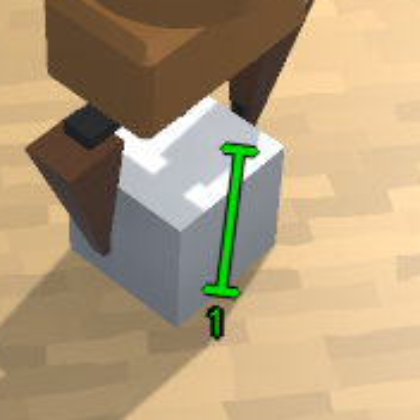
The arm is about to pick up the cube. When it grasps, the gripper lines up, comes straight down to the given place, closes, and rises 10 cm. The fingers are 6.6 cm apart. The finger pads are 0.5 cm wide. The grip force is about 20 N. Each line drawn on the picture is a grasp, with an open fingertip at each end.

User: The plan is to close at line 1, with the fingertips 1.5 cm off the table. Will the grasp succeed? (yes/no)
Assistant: no
